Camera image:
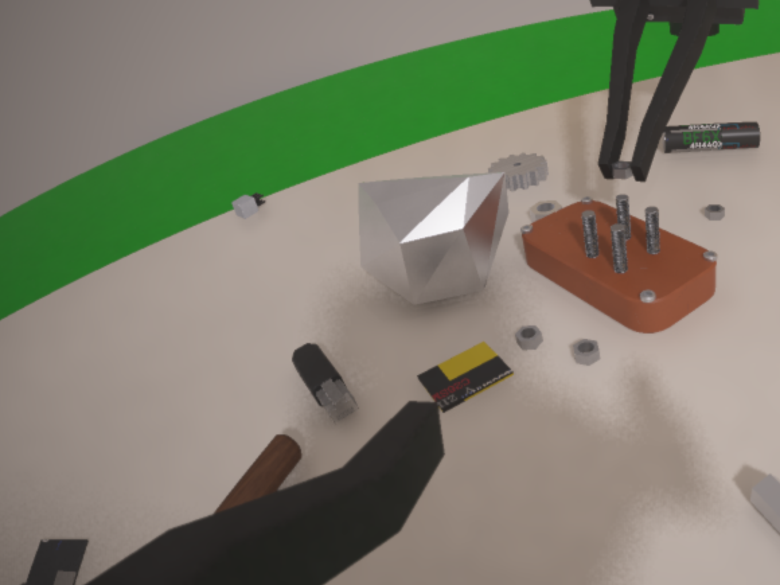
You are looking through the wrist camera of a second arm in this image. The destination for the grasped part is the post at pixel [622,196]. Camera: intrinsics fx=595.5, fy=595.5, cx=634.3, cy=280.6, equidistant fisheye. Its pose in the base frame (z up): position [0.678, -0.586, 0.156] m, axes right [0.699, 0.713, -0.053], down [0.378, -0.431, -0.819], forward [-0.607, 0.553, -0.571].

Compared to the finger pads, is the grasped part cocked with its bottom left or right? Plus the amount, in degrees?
Hard to tell from this view: somewhere between 18° left and 13° right. I'd look again from closer, or from another side.
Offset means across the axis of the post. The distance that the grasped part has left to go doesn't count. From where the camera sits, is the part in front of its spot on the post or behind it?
behind
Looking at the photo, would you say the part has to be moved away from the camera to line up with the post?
No
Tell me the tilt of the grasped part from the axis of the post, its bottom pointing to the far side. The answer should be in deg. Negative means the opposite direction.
0
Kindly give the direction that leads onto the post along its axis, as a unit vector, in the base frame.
[0.00, 0.00, -1.00]
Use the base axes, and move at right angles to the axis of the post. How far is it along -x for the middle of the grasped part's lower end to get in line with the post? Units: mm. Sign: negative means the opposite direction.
-13
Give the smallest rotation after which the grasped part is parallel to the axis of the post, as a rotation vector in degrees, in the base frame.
[0, 0, 0]
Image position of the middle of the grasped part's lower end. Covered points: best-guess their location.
(623, 175)
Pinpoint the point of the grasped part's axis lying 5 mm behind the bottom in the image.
(622, 165)
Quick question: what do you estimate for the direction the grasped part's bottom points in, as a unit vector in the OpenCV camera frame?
[0.05, 0.82, 0.57]
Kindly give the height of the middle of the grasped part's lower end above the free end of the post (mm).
2 mm
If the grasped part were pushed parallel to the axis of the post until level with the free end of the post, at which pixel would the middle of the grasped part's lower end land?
(623, 178)
